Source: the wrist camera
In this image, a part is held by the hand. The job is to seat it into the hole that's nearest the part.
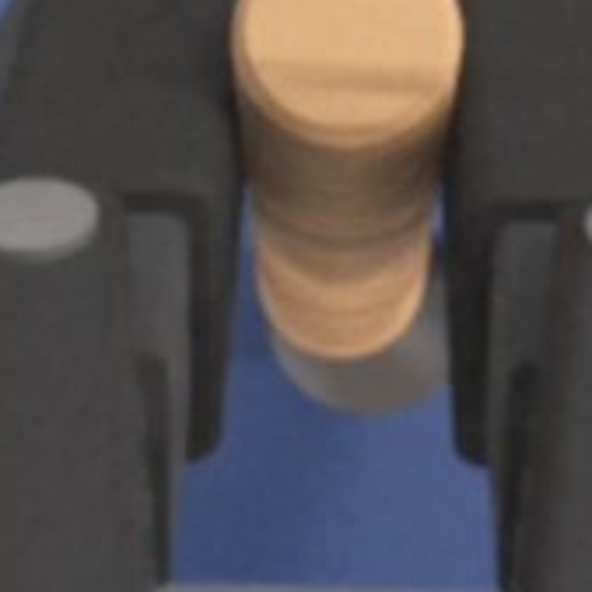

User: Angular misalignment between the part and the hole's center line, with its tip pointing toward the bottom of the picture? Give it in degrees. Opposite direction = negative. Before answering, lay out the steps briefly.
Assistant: Tip at [340, 276]
30 mm back along its center line: [344, 113]
If it were straight, that would be at [339, 132]
The difference has a component of 19.0 px toward the top of the picture
At about 22.33 px/mm, that's 19.0 / 22.33 = 0.9 mm
Its back end leans asin(0.9 / 30) = 2° that way, so its tip points toward the bottom of the picture
Answer: 2
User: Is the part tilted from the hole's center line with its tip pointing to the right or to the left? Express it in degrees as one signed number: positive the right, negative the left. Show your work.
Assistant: Tip at [340, 276]
30 mm back along its center line: [344, 113]
If it were straight, that would be at [339, 132]
The difference has a component of 5.1 px to the right
At about 22.86 px/mm, that's 5.1 / 22.86 = 0.2 mm
Its back end leans asin(0.2 / 30) = 0° that way
Answer: 0
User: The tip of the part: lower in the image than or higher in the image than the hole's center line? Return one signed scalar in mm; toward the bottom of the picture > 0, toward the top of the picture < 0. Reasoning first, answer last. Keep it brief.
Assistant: Tip at [340, 276], hole at [370, 307]
Gap along the axis ≈ 3.6 mm
Pushed straight in, it lands at [340, 289]
Its miss has a component of 18.6 px toward the top of the picture
Scale that way ≈ 17.79 px/mm
Offset = 18.6 / 17.79 = 1.0 mm
Answer: -1.0
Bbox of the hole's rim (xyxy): [266, 205, 472, 414]
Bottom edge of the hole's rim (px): [369, 414]
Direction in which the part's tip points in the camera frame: [-0.02, 0.44, 0.90]
